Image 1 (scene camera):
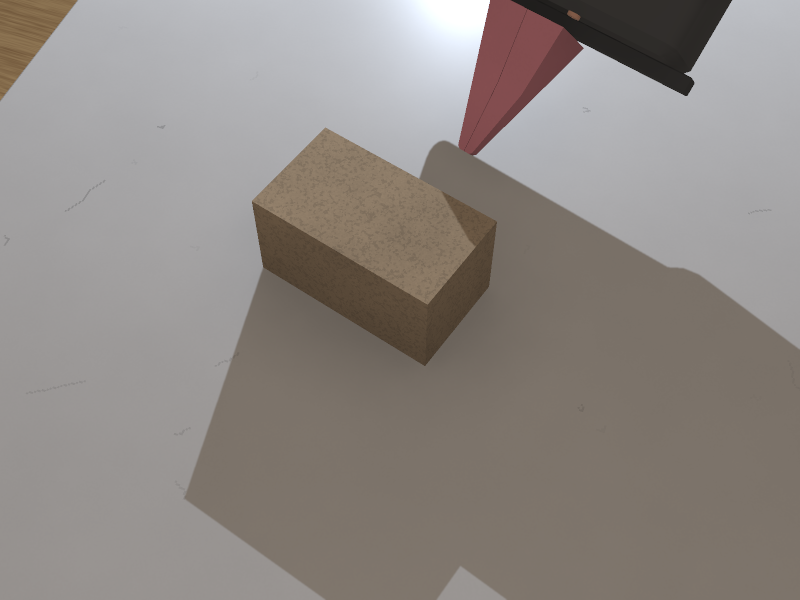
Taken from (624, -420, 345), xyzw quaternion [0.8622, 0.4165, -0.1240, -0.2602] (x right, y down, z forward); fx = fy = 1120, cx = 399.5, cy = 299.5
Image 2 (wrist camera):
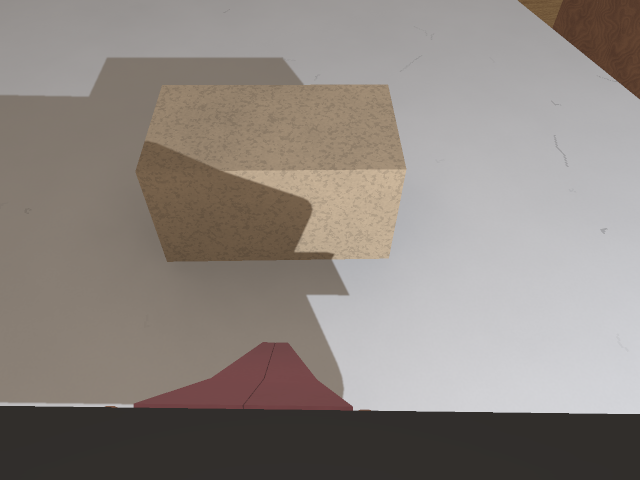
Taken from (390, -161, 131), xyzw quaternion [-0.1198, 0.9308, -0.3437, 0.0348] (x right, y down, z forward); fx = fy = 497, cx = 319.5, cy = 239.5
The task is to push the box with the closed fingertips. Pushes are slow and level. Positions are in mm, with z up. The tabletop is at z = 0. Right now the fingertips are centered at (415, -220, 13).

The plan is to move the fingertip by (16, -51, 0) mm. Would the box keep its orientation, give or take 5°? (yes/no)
yes
